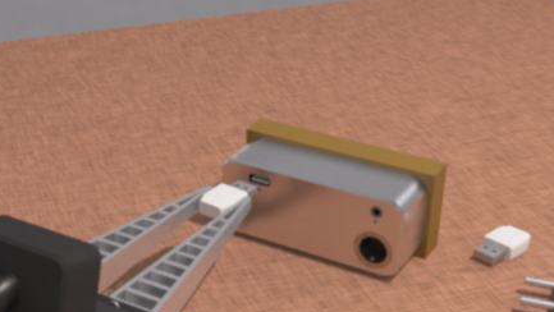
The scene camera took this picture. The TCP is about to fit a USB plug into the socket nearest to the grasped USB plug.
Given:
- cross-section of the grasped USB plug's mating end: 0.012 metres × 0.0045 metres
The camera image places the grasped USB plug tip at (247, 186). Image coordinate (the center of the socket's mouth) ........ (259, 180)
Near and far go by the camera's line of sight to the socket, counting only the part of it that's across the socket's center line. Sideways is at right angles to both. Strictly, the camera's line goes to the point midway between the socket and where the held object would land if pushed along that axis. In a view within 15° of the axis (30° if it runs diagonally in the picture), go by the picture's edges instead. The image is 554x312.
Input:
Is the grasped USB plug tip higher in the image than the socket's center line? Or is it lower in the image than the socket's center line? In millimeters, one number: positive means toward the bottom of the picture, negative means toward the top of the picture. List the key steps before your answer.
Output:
Tip at (247, 186), socket at (259, 180)
Gap along the axis ≈ 12.4 mm
Pushed straight in, it lands at (259, 177)
Its miss has a component of 1.9 px toward the top of the picture
Scale that way ≈ 1.89 px/mm
Offset = 1.9 / 1.89 = 1.0 mm
Answer: -1.0

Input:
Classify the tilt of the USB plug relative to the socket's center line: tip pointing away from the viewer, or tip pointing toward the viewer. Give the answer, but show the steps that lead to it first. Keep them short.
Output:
Tip at (247, 186)
30 mm back along its center line: (212, 208)
If it were straight, that would be at (218, 210)
The difference has a component of 3.8 px away from the viewer
At about 1.5 px/mm, that's 3.8 / 1.5 = 2.5 mm
Its tail end leans asin(2.5 / 30) = 5° that way, so its tip points toward the viewer
Answer: Toward

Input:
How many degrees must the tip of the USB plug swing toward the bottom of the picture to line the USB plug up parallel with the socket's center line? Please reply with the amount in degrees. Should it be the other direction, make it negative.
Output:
-5

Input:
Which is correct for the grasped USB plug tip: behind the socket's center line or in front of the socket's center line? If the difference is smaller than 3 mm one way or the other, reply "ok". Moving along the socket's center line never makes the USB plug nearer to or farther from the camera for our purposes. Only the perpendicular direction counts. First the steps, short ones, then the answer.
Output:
Tip at (247, 186), socket at (259, 180)
Gap along the axis ≈ 12.4 mm
Pushed straight in, it lands at (259, 177)
Its miss has a component of 1.6 px toward the viewer
Scale that way ≈ 1.49 px/mm
Offset = 1.6 / 1.49 = 1.1 mm
Answer: ok

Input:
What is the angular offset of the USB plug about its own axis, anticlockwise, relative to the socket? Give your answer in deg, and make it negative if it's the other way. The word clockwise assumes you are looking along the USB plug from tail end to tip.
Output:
0

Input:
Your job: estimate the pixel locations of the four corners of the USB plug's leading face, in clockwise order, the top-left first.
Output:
(238, 179), (257, 186), (257, 193), (238, 187)

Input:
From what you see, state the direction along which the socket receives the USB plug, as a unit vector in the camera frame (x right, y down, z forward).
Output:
[0.57, -0.40, 0.72]
